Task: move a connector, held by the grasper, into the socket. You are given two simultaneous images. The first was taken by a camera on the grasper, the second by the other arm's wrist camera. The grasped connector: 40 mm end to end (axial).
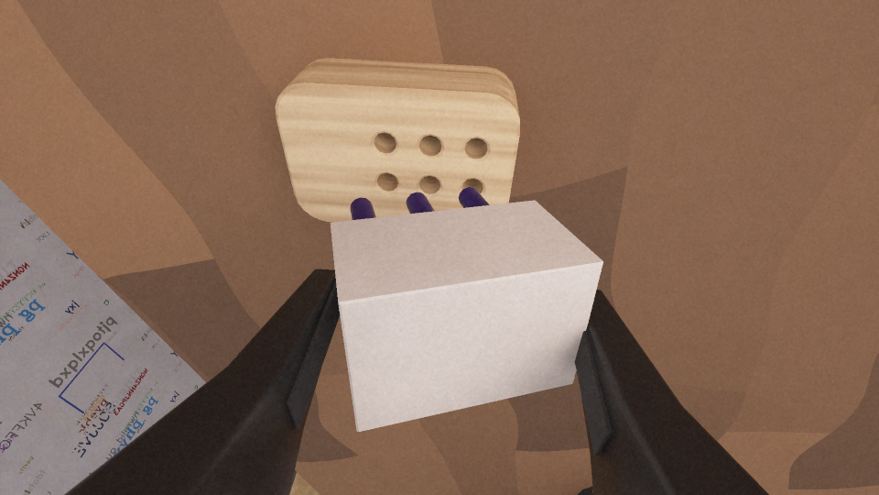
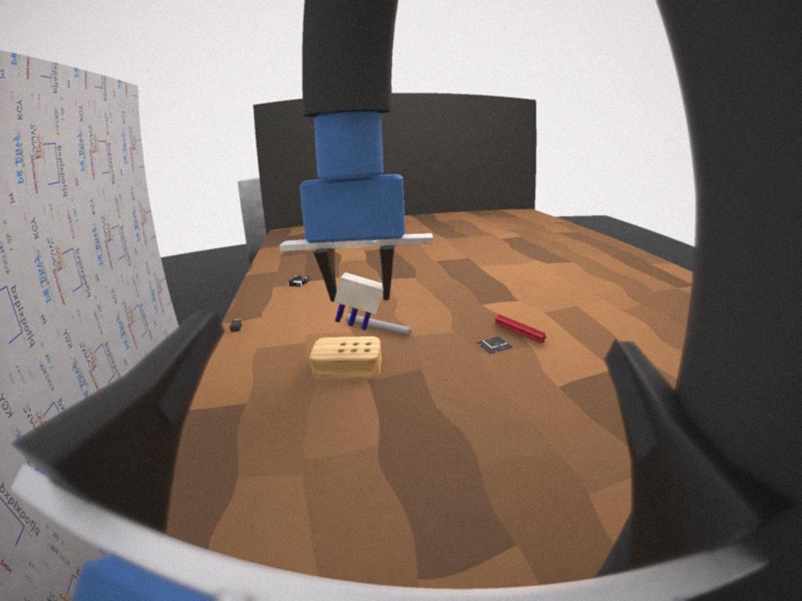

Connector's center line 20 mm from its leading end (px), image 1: (440, 274)
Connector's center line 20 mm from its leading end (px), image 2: (357, 302)
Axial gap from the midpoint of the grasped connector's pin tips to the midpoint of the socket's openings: 25.0 mm
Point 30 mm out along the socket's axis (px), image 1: (416, 237)
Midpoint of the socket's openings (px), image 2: (354, 347)
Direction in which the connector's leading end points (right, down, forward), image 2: [-0.29, 0.93, 0.22]
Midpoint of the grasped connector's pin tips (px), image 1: (417, 226)
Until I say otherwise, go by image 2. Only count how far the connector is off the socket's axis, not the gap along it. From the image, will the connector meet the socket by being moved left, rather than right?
No
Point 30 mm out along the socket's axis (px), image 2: (351, 317)
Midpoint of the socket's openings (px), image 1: (429, 167)
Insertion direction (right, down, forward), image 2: [0.04, 0.92, 0.40]
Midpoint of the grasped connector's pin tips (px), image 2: (351, 323)
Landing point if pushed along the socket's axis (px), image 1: (428, 170)
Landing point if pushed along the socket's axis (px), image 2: (354, 347)
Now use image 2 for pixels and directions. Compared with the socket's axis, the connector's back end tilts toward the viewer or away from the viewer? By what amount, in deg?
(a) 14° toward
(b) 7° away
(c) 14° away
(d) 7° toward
b
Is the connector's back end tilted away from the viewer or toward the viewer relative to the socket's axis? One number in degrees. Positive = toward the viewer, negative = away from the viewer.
-7
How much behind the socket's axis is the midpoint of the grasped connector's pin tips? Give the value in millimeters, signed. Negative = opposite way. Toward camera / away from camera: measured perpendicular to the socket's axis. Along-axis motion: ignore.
-0.7
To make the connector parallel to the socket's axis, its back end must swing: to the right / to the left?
Left
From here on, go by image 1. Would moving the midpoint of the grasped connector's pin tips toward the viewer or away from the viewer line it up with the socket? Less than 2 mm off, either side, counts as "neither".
neither
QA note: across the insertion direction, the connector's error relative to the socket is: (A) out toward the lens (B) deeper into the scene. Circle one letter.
B
